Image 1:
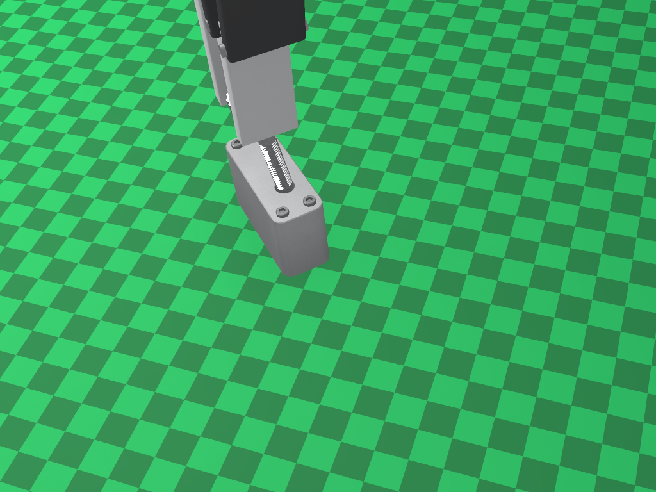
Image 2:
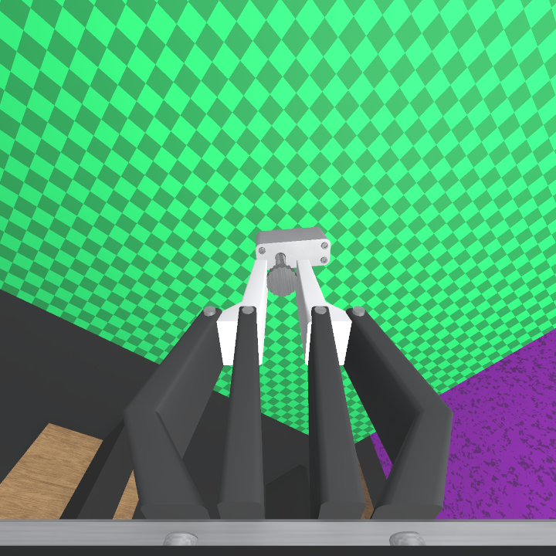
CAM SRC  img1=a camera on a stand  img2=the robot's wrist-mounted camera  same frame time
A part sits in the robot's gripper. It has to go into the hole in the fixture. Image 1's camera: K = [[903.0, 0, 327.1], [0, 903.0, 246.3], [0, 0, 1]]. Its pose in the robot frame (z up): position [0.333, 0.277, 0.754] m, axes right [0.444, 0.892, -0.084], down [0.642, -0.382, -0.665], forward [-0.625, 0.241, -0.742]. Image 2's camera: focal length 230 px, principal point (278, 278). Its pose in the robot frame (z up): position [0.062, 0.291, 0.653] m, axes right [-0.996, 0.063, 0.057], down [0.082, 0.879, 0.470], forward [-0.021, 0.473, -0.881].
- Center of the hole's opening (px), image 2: (280, 257)
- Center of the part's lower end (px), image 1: (284, 183)

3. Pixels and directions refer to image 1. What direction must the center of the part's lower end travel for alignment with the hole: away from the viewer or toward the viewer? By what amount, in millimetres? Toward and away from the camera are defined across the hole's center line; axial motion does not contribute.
0.0 mm

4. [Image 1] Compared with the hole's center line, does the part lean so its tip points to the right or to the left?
Right
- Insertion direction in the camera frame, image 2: [-0.06, -0.47, 0.88]

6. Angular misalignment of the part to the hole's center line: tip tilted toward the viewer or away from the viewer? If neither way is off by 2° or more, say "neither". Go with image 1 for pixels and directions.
Away

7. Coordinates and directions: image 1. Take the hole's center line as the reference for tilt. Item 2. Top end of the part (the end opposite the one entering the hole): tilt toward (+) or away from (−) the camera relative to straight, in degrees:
5°
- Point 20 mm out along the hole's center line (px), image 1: (279, 153)
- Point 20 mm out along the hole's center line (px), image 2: (282, 267)
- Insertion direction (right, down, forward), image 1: [0.08, 0.66, 0.74]
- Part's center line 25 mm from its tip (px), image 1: (269, 146)
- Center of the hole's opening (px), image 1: (284, 186)
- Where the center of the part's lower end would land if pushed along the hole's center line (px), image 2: (280, 257)
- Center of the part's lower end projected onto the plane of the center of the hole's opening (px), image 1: (284, 186)
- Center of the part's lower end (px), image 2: (280, 258)

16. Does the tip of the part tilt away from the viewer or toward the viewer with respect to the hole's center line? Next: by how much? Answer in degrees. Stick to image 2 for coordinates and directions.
Away, 9°
